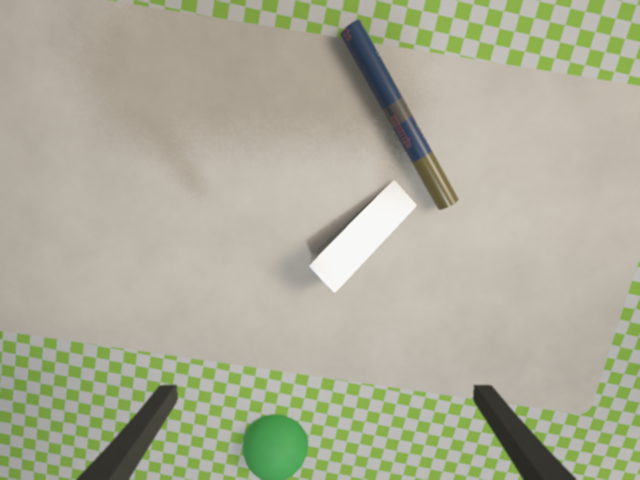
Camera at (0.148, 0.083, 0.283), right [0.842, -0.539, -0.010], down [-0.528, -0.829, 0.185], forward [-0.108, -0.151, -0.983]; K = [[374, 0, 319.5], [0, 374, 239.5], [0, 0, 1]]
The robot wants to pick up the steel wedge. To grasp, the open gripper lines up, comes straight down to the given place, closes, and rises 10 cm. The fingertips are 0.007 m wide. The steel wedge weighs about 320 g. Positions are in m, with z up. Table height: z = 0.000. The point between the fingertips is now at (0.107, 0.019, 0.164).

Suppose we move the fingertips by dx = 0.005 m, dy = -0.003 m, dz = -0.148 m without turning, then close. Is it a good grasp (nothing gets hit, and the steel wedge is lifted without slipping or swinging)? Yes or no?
No

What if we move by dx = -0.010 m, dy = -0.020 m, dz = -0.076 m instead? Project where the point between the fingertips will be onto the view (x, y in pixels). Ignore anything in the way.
(328, 349)

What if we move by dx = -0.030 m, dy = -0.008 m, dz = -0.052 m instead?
(281, 371)

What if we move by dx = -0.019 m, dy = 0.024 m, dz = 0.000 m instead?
(241, 365)

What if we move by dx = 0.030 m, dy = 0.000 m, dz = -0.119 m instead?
(362, 263)

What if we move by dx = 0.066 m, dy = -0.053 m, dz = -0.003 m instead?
(559, 410)

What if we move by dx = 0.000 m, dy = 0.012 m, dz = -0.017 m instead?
(307, 342)

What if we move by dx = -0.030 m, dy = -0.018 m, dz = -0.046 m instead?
(292, 394)
